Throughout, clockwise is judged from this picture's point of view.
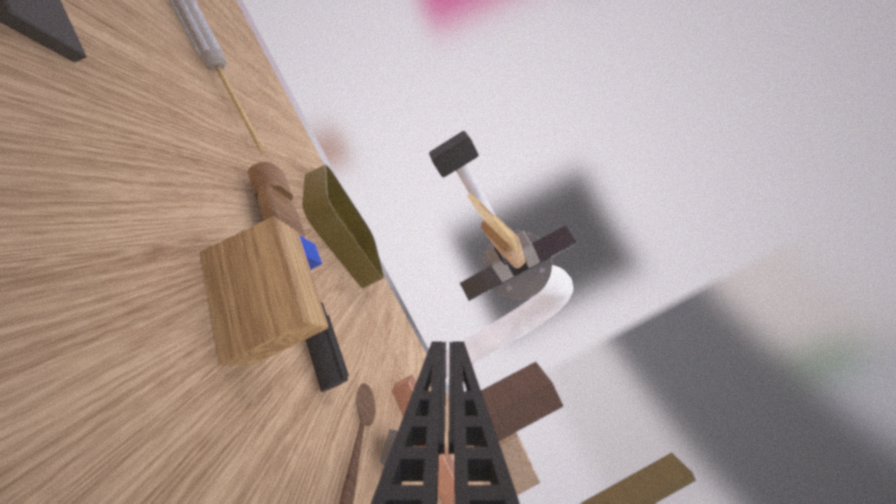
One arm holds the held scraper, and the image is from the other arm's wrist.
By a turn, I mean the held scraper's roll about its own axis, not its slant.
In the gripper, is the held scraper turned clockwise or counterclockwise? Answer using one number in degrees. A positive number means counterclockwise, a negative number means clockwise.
+15

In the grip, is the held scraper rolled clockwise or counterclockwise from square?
counterclockwise
